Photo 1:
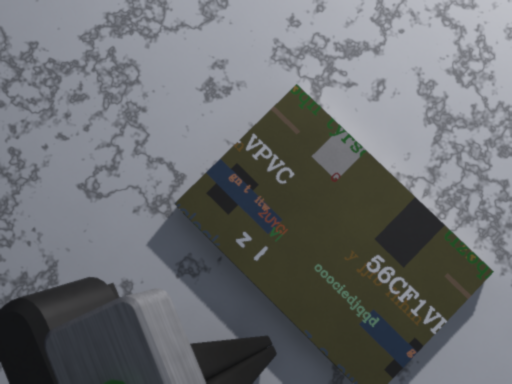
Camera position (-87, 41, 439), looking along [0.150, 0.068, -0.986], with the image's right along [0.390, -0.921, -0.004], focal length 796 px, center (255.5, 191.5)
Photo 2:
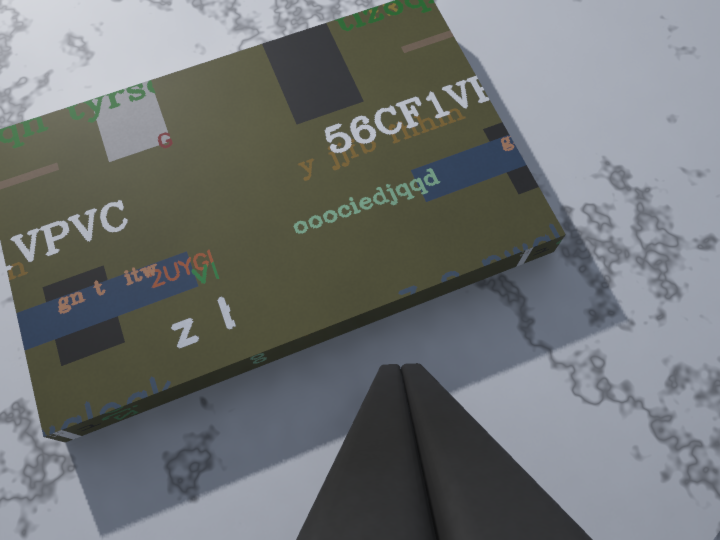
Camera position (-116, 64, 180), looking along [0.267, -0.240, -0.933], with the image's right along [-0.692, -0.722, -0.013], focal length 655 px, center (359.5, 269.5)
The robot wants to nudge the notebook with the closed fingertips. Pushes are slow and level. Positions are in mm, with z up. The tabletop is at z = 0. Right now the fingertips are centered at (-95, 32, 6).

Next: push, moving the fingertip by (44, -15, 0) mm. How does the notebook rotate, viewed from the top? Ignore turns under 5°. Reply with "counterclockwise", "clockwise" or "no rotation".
counterclockwise

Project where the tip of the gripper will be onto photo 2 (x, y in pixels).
(329, 231)
